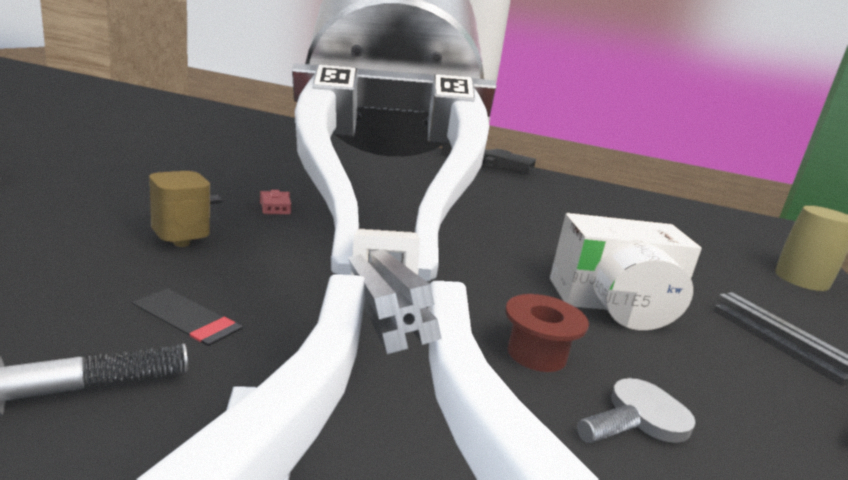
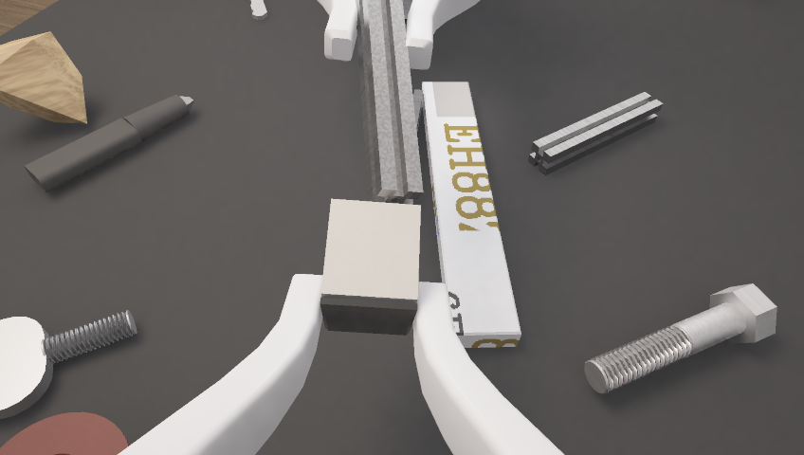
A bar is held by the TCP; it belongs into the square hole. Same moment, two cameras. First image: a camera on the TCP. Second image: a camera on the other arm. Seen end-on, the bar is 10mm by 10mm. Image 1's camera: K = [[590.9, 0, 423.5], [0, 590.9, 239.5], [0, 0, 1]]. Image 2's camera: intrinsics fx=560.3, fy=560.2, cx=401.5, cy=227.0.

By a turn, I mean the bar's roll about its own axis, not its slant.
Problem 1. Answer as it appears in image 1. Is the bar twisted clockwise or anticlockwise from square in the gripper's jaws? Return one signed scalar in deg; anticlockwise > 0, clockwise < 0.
16
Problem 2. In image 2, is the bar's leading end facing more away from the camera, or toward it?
toward
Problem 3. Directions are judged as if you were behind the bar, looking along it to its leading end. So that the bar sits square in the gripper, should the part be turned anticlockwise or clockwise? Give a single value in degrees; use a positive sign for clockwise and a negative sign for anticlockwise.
16
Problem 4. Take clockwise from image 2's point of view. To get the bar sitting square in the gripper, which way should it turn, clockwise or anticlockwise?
anticlockwise
